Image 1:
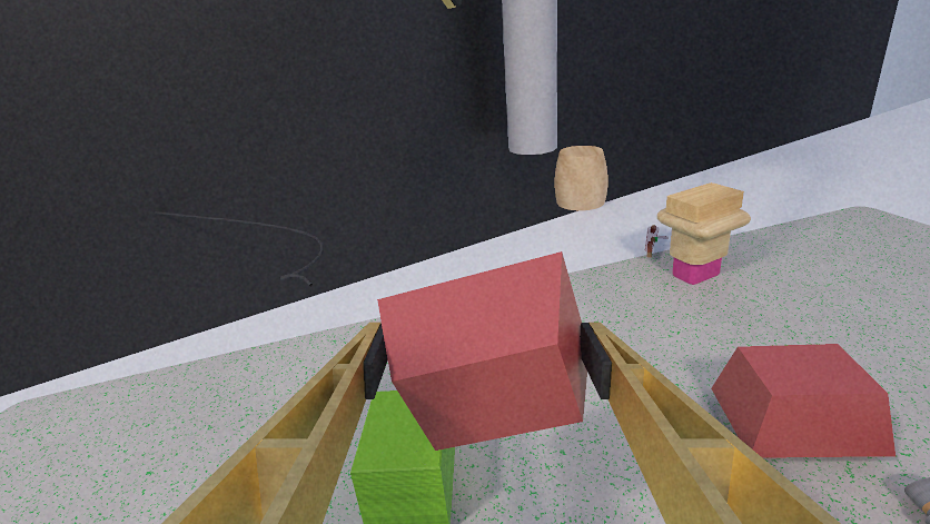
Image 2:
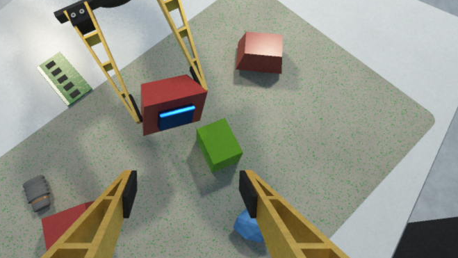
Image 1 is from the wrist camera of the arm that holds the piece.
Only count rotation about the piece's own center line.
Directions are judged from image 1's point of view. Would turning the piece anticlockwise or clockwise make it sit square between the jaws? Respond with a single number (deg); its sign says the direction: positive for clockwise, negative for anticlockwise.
18

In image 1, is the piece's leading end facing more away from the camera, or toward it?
away

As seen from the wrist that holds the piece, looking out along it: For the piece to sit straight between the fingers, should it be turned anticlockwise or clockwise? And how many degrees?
clockwise, 18°

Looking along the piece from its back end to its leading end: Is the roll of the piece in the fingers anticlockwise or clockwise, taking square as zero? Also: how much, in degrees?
anticlockwise, 18°

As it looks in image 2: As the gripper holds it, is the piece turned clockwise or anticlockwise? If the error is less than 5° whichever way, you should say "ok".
clockwise
